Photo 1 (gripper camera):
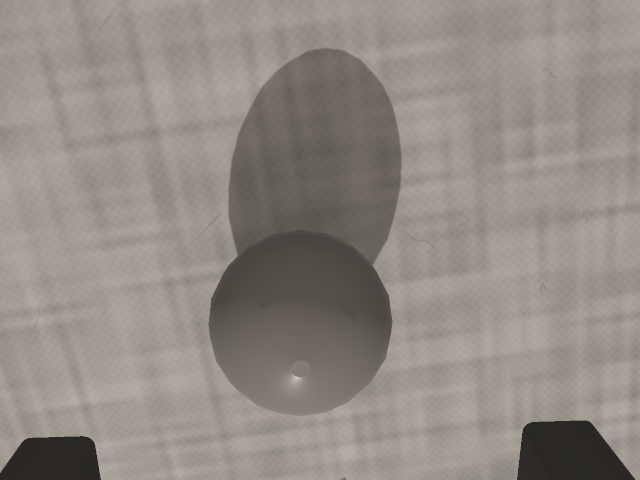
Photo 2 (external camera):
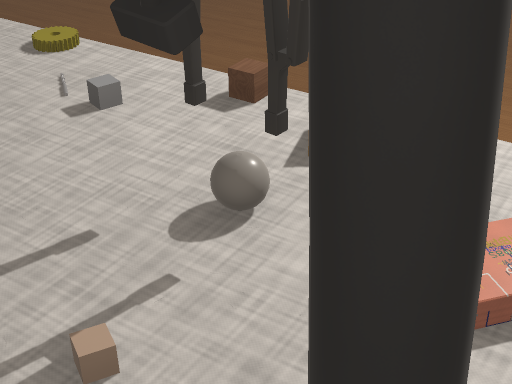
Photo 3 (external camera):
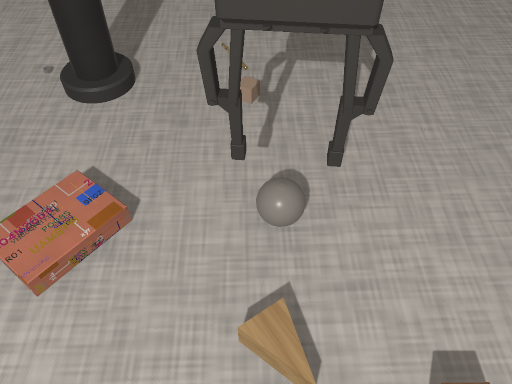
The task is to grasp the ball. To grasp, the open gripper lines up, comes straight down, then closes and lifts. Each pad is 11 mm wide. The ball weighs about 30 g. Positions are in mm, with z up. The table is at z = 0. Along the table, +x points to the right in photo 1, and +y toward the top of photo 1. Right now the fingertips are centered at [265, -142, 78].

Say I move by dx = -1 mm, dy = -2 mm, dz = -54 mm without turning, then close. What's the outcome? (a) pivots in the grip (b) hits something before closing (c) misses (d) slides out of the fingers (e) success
e

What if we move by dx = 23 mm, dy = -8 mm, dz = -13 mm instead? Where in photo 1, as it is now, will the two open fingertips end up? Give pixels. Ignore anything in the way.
[251, 454] and [609, 443]

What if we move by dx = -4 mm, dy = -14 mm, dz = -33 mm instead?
[137, 420] and [439, 411]

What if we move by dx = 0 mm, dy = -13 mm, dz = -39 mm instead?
[163, 398] and [452, 389]
